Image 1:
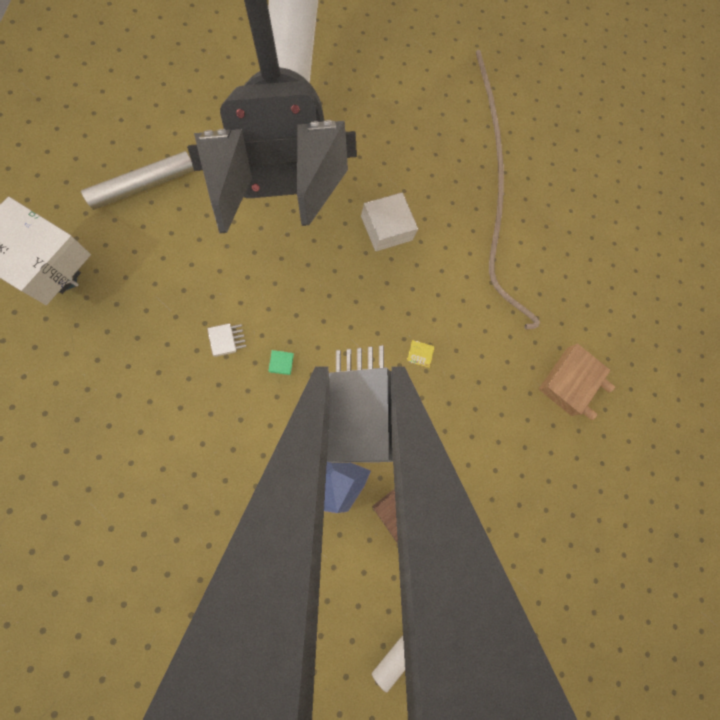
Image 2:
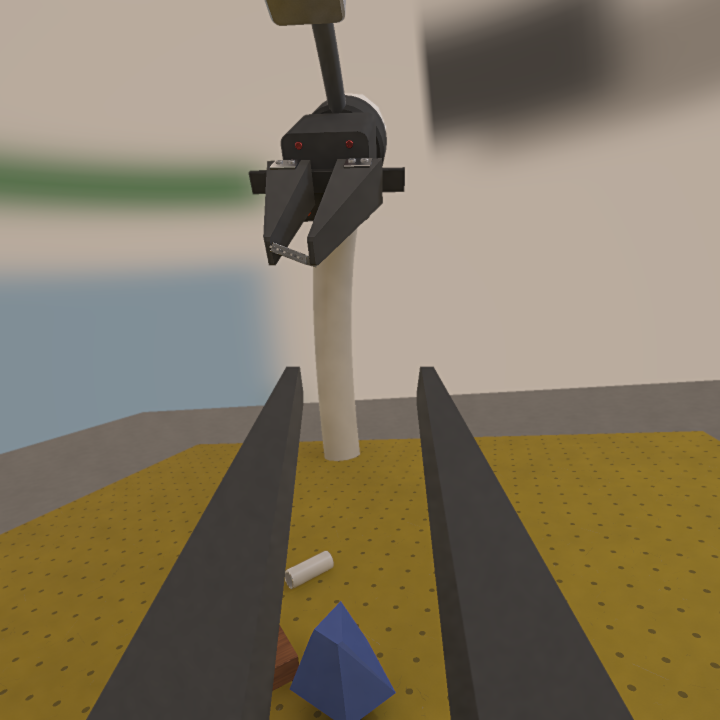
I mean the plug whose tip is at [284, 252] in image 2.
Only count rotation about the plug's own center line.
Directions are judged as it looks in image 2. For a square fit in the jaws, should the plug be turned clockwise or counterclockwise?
Counterclockwise

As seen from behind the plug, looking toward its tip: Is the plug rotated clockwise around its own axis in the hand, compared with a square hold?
No

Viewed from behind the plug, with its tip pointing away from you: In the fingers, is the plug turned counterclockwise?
Yes
